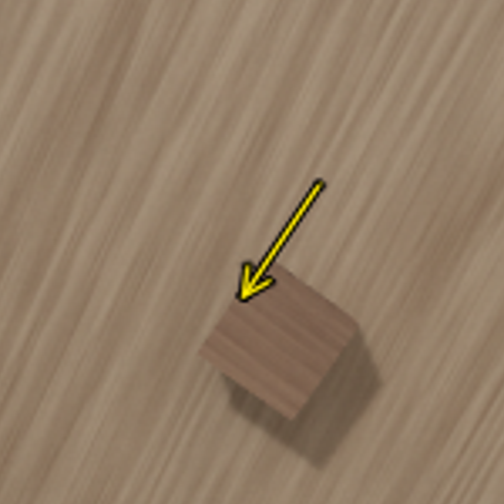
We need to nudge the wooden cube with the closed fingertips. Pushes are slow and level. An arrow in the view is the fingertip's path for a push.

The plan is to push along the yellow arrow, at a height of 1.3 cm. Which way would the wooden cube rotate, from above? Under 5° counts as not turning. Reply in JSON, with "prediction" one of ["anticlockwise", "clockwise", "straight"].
{"prediction": "anticlockwise"}
